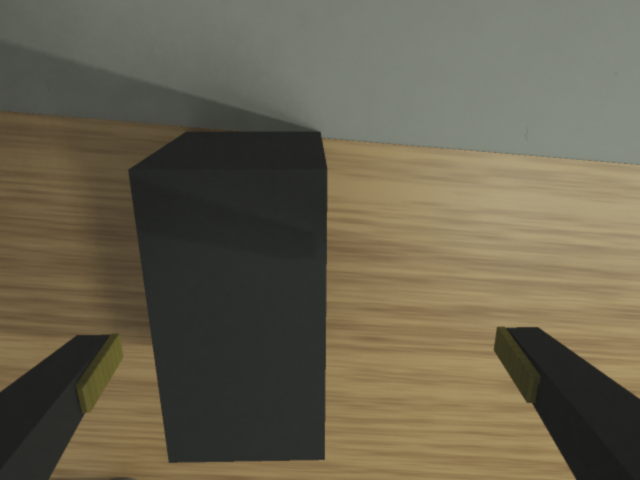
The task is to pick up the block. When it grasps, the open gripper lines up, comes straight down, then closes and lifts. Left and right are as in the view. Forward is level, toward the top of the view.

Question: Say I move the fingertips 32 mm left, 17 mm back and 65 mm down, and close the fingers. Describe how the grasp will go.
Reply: It's held firmly, and lifts cleanly.
